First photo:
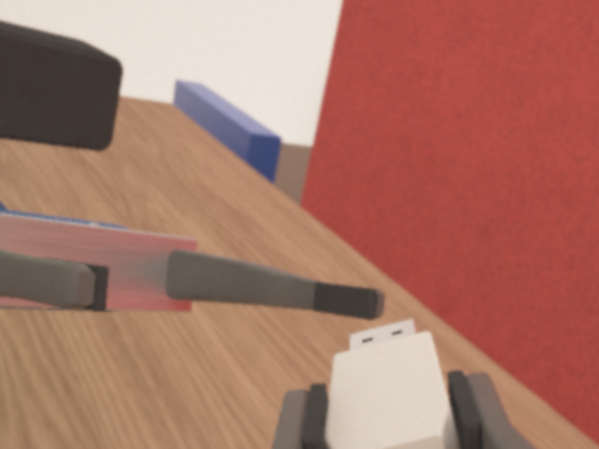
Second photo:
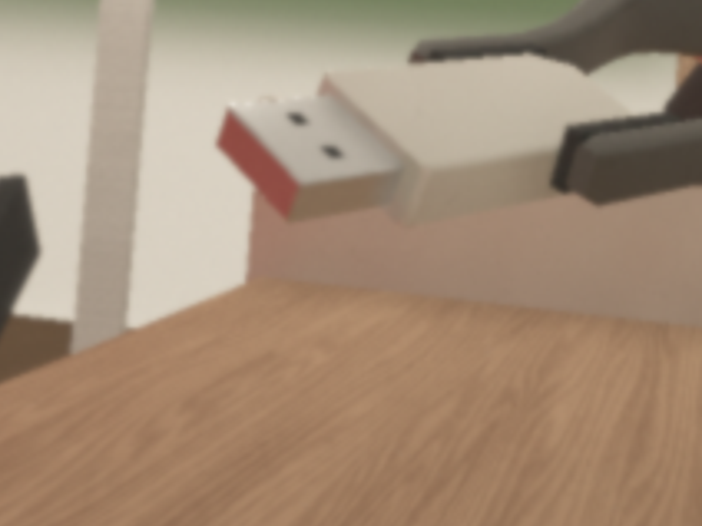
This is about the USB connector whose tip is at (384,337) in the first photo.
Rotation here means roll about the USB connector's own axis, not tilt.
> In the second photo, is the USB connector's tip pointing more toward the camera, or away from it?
toward
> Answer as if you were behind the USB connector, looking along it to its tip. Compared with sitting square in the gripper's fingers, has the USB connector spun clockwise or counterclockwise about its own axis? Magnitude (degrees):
counterclockwise, 10°
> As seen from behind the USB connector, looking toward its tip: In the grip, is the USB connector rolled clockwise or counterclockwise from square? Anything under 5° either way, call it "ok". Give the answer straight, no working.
counterclockwise
